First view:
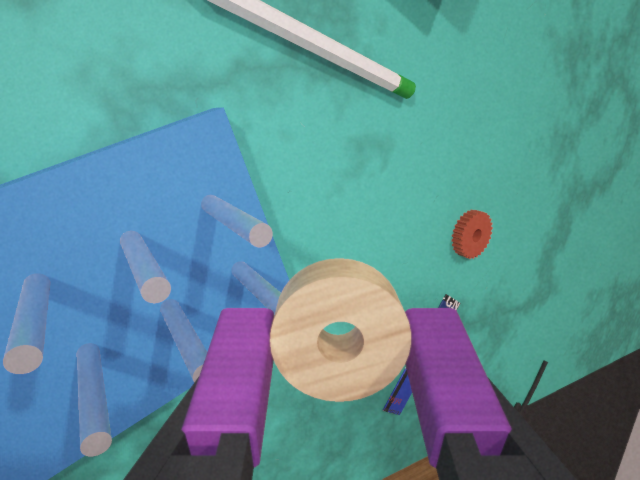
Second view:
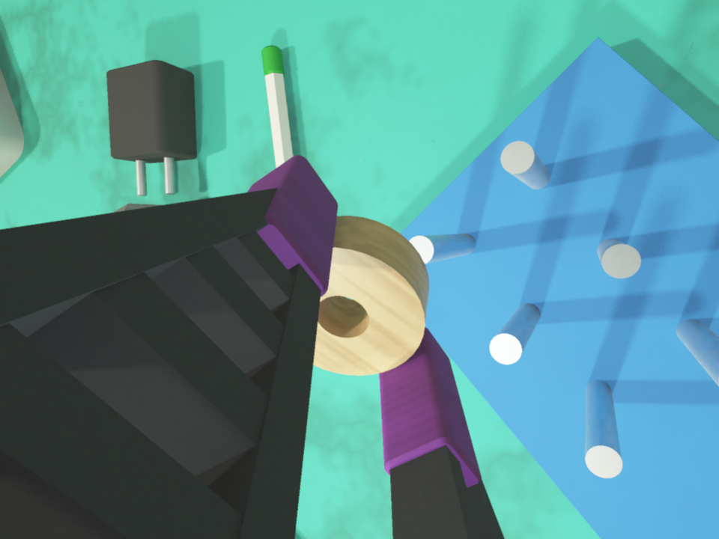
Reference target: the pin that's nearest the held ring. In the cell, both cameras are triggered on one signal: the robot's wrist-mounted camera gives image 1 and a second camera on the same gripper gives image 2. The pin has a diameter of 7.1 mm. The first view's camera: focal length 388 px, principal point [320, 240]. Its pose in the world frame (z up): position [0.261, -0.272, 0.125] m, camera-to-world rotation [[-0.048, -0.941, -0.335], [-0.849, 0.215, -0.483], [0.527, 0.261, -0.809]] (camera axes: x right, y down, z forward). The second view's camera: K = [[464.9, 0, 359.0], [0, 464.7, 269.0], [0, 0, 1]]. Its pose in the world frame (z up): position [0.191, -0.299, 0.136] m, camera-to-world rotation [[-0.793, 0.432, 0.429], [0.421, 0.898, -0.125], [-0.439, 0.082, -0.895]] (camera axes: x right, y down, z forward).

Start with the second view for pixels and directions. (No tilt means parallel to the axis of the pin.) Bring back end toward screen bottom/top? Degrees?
Toward screen top, 31°
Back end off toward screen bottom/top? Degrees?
Toward screen bottom, 31°
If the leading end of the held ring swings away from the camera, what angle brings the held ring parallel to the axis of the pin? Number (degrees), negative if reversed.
-7
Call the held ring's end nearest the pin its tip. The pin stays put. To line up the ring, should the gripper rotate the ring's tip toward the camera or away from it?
Rotate the tip 7° toward the camera.
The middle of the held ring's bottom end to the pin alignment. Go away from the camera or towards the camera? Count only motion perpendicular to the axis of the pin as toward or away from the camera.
away
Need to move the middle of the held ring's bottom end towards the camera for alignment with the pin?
no
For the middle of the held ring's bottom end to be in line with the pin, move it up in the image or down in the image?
up
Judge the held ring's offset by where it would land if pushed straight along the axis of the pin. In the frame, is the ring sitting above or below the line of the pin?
Below
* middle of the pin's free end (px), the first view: [261, 235]
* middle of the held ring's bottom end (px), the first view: [338, 316]
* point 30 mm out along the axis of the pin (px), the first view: [316, 269]
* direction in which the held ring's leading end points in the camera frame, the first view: [0.00, -0.29, 0.96]
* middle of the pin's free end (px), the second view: [419, 250]
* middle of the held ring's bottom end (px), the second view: [354, 280]
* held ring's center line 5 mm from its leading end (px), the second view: [348, 300]
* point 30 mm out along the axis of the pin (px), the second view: [368, 257]
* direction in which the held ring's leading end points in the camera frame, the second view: [0.19, -0.56, 0.80]
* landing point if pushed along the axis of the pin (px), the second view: [438, 261]
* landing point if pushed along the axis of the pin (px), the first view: [247, 248]
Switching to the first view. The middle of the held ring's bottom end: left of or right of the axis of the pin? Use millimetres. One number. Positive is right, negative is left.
-4
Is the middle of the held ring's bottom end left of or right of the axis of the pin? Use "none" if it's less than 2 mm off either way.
left
